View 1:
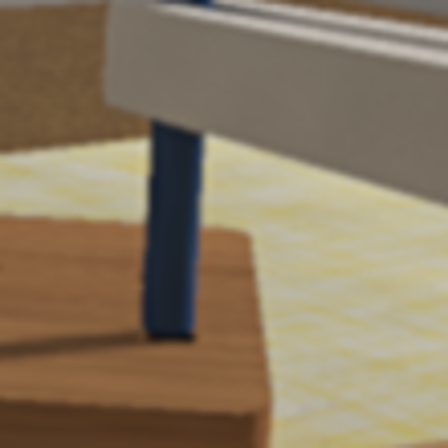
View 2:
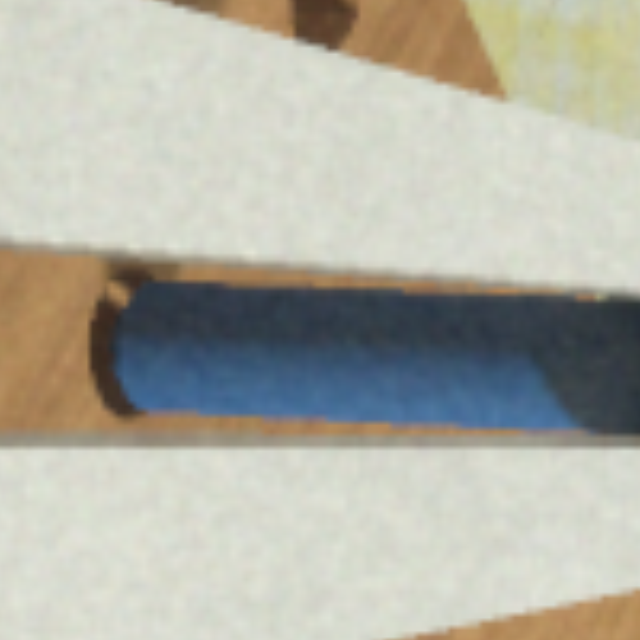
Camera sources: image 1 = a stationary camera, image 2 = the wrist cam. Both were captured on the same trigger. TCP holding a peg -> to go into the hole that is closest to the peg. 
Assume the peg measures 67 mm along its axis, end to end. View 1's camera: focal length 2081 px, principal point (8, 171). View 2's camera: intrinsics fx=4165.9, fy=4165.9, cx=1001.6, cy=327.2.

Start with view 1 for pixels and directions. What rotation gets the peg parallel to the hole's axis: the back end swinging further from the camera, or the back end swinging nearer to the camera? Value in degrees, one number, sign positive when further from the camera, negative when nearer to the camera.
0

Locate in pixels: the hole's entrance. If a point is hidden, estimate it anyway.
(166, 335)

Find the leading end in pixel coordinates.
(166, 334)

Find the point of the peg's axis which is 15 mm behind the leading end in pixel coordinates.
(173, 206)

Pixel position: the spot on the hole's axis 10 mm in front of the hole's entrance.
(171, 250)

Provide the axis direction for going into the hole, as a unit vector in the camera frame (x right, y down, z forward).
[-0.04, 0.98, 0.21]

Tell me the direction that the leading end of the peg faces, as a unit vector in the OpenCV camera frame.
[-0.04, 0.98, 0.21]

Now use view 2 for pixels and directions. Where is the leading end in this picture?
(134, 345)

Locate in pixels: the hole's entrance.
(131, 343)

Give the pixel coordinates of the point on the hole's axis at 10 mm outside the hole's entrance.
(314, 351)

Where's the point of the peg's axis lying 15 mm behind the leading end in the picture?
(412, 357)

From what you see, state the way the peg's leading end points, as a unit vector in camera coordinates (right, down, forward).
[-0.94, -0.04, 0.35]

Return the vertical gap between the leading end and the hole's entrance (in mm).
0

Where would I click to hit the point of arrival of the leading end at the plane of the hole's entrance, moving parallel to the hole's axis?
(131, 345)

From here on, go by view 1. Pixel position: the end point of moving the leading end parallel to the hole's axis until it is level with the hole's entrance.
(166, 335)
